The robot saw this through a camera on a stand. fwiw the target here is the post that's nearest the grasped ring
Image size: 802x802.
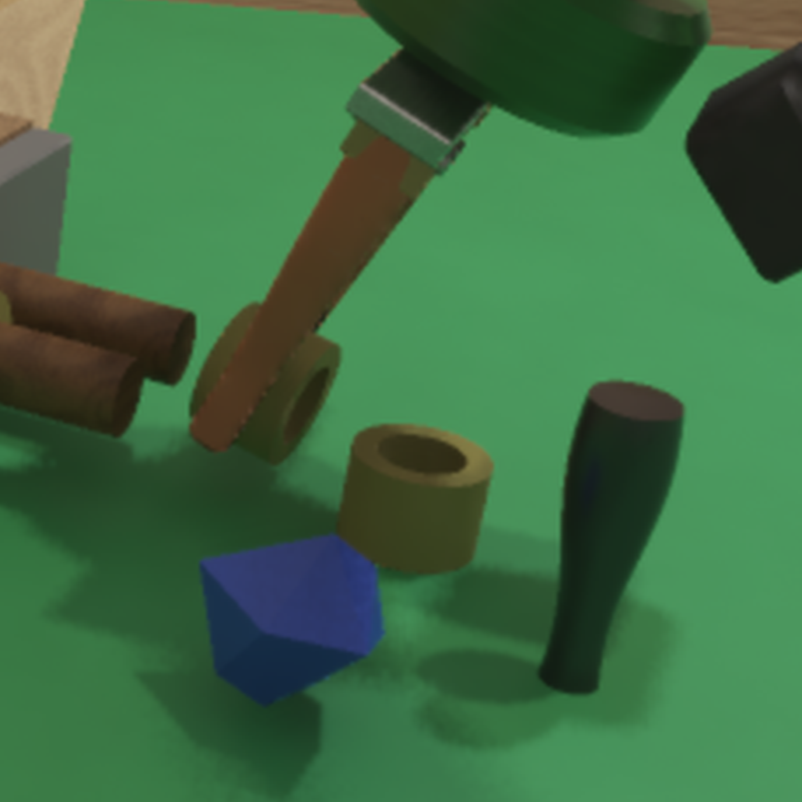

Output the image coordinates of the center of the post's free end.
(182, 349)

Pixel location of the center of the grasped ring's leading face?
(224, 361)

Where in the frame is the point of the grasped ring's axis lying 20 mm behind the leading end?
(299, 402)

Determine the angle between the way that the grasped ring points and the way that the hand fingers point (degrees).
79°

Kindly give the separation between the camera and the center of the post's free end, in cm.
51.1 cm

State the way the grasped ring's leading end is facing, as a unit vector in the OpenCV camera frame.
[-0.81, -0.47, 0.34]

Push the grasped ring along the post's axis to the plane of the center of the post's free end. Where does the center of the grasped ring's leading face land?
(181, 350)

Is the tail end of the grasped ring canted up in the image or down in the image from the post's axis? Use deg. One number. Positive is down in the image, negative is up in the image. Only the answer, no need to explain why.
13

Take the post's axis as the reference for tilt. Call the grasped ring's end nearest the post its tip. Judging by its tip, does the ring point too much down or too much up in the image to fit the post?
up

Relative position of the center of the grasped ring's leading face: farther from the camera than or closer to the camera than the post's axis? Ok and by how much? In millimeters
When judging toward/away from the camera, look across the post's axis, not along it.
Can't tell exactly from this view: somewhere between 11.0 mm closer and 1.0 mm farther. A closer look or another angle would help.

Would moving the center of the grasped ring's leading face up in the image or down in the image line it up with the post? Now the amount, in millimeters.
Up, 0.3 mm
